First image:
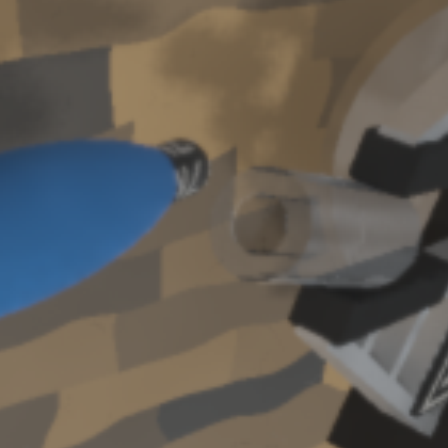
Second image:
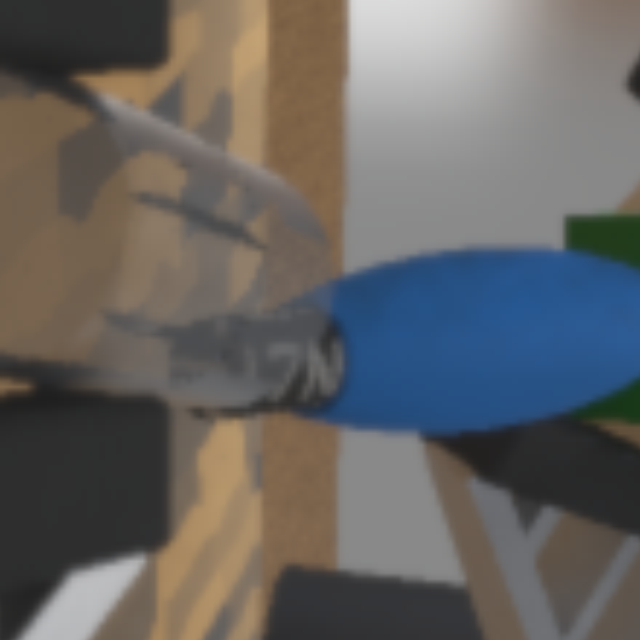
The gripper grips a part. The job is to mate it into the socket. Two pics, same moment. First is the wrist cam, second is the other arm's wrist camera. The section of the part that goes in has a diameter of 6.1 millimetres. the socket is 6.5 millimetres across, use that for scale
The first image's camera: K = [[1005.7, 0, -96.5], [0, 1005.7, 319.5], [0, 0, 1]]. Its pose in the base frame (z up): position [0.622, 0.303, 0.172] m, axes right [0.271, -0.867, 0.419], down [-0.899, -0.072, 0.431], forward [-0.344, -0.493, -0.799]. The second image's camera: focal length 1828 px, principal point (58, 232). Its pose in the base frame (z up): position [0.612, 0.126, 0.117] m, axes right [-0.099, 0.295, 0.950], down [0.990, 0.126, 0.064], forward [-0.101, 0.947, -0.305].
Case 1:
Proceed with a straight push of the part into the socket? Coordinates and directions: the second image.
Not yet. Tilt the part's back end 12° down in the image and 15° away from the camera, pivoting on its leading end. Move the part 5 mm up in the image and 4 mm toward the camera. Then push it straight in.
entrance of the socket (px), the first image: (258, 224)
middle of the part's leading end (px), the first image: (182, 167)
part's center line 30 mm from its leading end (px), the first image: (25, 224)
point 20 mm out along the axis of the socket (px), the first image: (139, 211)
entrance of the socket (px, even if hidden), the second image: (215, 284)
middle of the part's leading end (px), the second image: (207, 369)
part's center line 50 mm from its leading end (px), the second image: (619, 321)
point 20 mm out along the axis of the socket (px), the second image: (335, 320)
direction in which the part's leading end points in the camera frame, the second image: [-0.69, 0.02, -0.72]
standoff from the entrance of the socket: 10 mm
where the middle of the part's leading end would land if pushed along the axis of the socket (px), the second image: (132, 356)
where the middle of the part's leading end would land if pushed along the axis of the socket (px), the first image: (241, 176)
